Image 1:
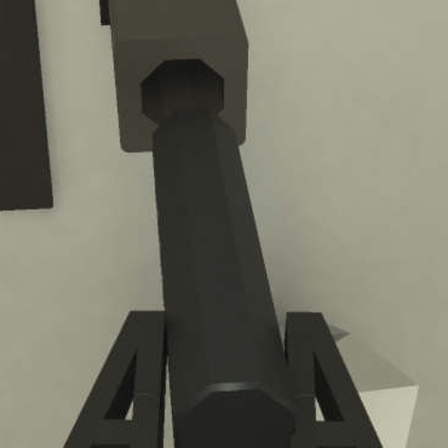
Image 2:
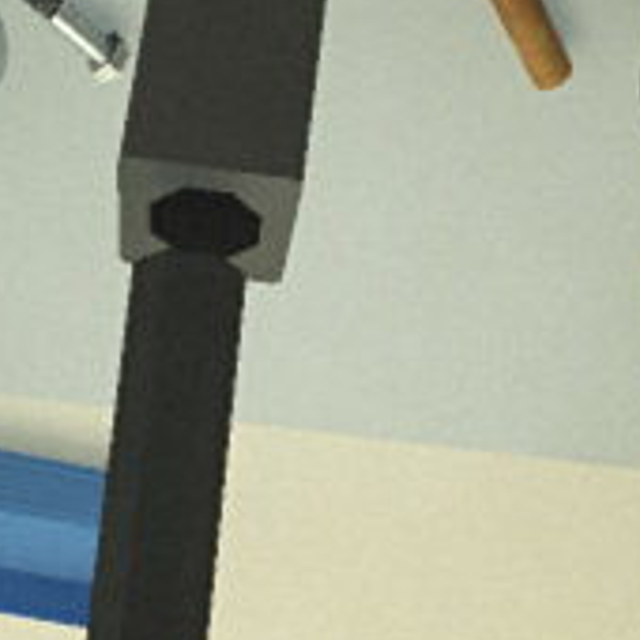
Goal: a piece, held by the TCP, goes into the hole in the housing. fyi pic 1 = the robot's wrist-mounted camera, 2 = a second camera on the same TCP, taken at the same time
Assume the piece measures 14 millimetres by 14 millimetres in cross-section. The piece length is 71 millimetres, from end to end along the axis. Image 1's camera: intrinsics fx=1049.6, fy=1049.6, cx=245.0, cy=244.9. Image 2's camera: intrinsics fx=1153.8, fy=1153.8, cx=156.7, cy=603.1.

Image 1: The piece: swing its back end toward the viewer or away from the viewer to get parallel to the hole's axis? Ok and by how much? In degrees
Away, 7°

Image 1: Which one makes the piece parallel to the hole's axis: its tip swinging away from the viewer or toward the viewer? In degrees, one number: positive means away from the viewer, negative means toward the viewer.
-7

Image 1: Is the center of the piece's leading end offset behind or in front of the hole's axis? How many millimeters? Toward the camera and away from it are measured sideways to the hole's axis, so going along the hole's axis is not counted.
Behind, 3.8 mm

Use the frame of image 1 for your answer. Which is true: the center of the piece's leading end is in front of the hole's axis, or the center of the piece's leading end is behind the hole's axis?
Behind
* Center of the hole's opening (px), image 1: (182, 95)
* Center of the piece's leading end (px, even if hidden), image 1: (193, 145)
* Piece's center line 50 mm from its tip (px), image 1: (219, 322)
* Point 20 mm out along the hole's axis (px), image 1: (194, 161)
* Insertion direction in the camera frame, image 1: [-0.14, -0.63, 0.76]
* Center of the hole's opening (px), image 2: (204, 224)
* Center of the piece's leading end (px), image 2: (189, 274)
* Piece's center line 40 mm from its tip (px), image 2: (153, 590)
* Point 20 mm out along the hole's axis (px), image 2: (183, 362)
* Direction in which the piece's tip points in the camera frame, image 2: [0.11, -0.98, 0.17]
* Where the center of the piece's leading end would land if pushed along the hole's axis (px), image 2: (200, 206)
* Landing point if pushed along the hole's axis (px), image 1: (187, 114)
